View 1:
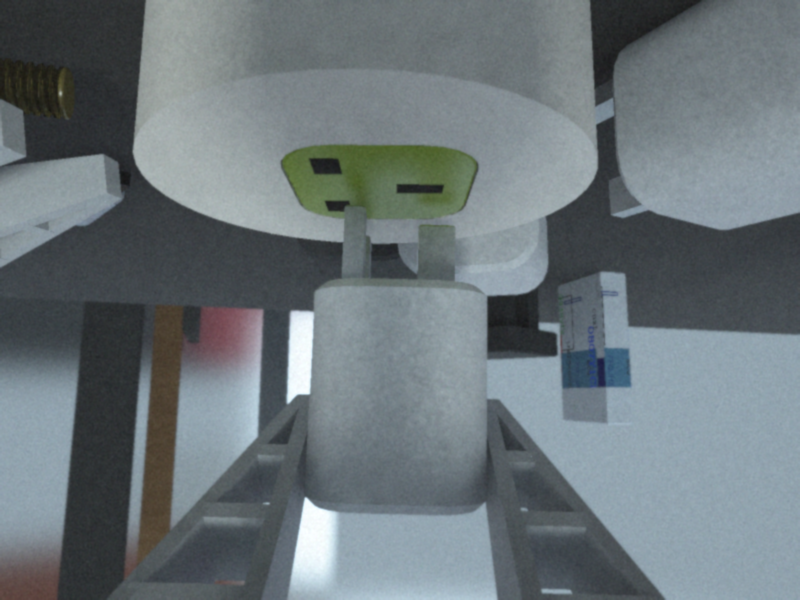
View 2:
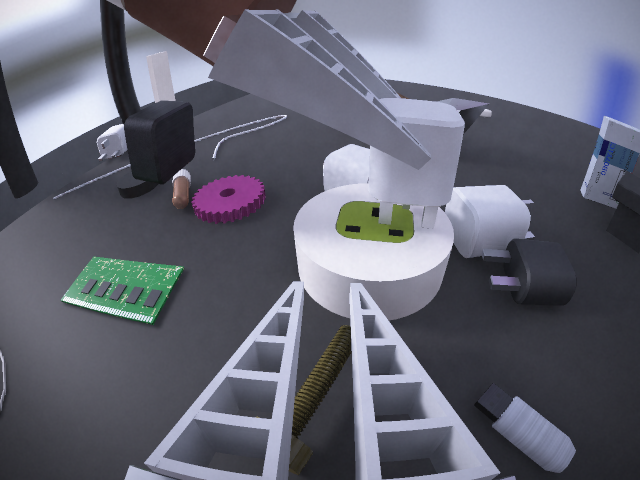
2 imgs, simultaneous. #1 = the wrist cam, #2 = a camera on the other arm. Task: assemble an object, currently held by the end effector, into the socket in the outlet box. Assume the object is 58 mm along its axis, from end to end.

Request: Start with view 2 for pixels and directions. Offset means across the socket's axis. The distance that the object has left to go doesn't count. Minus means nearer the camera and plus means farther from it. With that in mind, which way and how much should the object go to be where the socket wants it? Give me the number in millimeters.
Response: -5 mm
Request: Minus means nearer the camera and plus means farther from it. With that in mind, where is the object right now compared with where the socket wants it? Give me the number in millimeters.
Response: +5 mm
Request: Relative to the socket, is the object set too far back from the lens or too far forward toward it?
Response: Too far back from the lens, 5 mm.
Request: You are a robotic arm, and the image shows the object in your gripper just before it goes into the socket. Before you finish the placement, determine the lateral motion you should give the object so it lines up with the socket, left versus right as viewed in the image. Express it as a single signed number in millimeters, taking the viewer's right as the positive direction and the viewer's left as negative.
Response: -16 mm
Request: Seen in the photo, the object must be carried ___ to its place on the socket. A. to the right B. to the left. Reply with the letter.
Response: B
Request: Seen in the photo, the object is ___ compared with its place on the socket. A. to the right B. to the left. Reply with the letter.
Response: A
